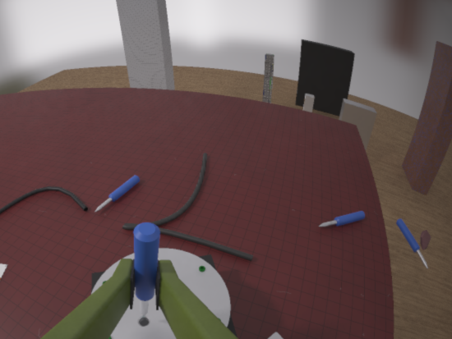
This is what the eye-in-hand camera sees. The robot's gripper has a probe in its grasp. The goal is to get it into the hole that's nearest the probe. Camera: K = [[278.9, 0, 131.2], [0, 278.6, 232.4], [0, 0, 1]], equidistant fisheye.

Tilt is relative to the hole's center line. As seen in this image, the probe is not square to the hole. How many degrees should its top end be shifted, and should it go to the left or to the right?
6.3 degrees, to the left
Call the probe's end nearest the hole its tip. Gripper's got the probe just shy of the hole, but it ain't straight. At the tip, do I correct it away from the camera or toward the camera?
Toward
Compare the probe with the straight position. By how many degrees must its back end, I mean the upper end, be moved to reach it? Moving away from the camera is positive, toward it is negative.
+3.5°
